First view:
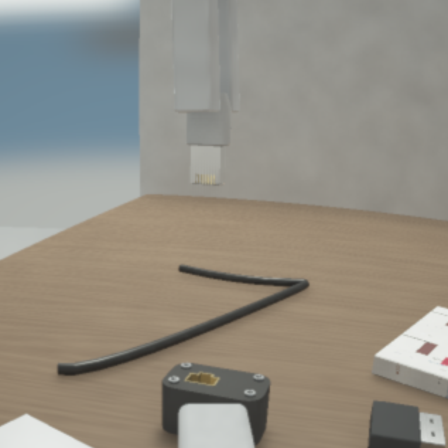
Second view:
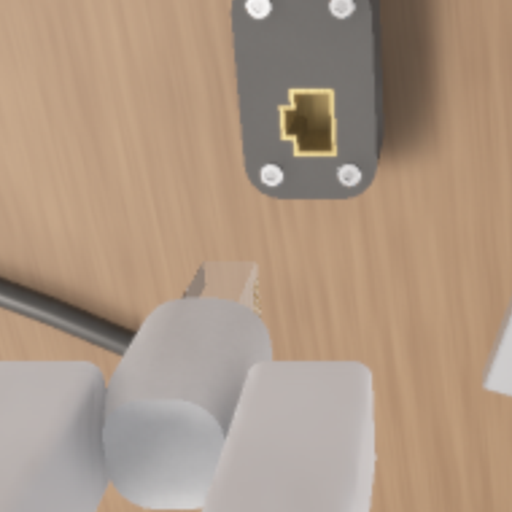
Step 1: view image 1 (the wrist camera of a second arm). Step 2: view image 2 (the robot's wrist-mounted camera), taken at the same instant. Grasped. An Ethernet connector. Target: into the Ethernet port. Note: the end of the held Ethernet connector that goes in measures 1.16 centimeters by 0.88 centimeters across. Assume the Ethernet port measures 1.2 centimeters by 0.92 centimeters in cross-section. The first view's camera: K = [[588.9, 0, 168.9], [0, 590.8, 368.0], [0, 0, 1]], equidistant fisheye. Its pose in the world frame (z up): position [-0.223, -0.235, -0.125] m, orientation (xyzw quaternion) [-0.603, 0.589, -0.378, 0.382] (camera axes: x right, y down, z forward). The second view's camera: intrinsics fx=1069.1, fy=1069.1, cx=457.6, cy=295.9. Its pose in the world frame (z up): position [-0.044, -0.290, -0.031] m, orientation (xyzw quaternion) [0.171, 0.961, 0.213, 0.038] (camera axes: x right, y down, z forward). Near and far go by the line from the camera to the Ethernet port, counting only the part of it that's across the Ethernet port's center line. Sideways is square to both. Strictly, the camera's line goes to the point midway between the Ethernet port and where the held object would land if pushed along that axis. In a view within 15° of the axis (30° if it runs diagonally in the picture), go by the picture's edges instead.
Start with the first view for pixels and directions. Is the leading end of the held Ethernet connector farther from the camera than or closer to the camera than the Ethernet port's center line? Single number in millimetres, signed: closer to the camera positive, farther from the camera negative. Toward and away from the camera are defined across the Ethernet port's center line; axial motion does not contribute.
0.0

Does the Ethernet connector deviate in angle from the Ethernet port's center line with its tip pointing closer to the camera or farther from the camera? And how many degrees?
0.1 deg farther

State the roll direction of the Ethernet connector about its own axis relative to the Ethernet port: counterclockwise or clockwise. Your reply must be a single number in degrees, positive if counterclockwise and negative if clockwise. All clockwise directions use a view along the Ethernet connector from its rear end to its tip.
0.0

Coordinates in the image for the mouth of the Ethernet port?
(202, 379)

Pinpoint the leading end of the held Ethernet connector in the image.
(207, 183)

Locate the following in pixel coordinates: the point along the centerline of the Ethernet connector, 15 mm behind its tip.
(208, 144)

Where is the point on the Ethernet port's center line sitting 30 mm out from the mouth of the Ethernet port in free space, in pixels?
(204, 312)

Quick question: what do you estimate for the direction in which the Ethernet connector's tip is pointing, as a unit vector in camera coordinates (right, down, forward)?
[-0.01, 0.91, 0.42]

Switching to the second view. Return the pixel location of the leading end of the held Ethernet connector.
(234, 302)

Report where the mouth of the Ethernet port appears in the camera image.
(313, 123)

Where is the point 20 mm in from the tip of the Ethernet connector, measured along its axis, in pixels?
(199, 380)

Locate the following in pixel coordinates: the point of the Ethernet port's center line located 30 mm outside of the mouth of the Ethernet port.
(291, 171)

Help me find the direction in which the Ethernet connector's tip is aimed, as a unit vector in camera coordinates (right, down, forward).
[0.00, -0.42, 0.91]

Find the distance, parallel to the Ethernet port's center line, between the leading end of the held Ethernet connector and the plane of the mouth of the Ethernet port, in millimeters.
82.0 mm

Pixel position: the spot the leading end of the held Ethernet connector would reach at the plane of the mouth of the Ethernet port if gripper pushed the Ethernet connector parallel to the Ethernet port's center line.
(313, 123)

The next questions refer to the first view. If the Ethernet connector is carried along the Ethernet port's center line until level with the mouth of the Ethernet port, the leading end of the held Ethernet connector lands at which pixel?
(202, 379)
